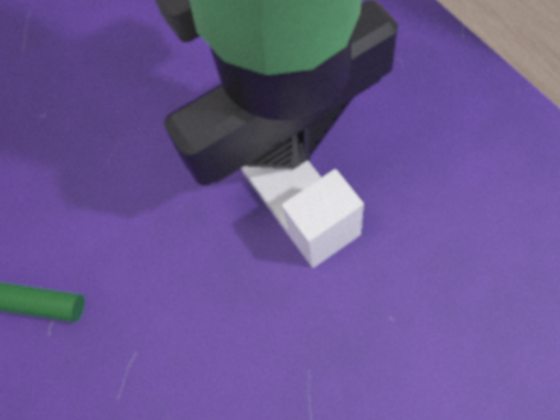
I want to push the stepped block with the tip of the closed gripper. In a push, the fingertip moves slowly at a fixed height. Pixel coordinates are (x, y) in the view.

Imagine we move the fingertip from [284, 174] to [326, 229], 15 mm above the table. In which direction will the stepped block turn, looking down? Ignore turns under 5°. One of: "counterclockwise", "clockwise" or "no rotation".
no rotation
